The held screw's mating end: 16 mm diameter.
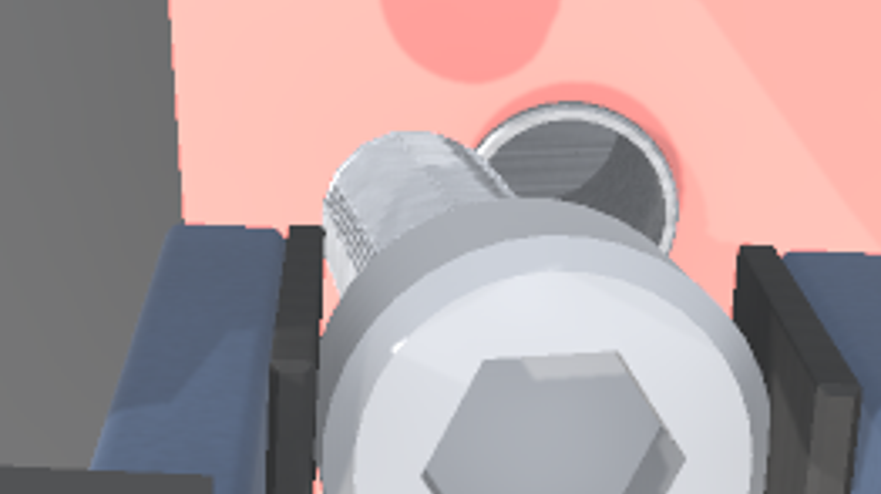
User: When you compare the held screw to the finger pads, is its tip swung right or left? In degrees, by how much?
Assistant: 5° left

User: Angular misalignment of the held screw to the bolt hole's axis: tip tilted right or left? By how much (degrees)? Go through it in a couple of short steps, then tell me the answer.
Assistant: Tip at (412, 221)
50 mm back along its center line: (498, 370)
If it were straight, that would be at (426, 421)
The difference has a component of 71.2 px right
At about 16.0 px/mm, that's 71.2 / 16.0 = 4.4 mm
Its back end leans asin(4.4 / 50) = 5° that way, so its tip points left
=> 5° left

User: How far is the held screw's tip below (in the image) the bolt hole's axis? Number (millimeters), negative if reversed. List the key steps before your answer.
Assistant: Tip at (412, 221), bolt hole at (567, 215)
Gap along the axis ≈ 11.7 mm
Pushed straight in, it lands at (410, 188)
Its miss has a component of 26.9 px up in the image
Scale that way ≈ 11.03 px/mm
Offset = 26.9 / 11.03 = 2.4 mm
=> -2.4

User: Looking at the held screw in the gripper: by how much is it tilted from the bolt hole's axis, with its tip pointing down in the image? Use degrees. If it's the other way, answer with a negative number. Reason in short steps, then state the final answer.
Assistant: Tip at (412, 221)
50 mm back along its center line: (498, 370)
If it were straight, that would be at (426, 421)
The difference has a component of 50.3 px up in the image
At about 15.12 px/mm, that's 50.3 / 15.12 = 3.3 mm
Its back end leans asin(3.3 / 50) = 4° that way, so its tip points down in the image
=> +4
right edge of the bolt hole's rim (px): (665, 216)
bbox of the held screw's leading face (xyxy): [326, 135, 498, 305]
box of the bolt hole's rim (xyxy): [469, 119, 665, 309]
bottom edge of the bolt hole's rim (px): (564, 309)
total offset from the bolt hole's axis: 14.0 mm
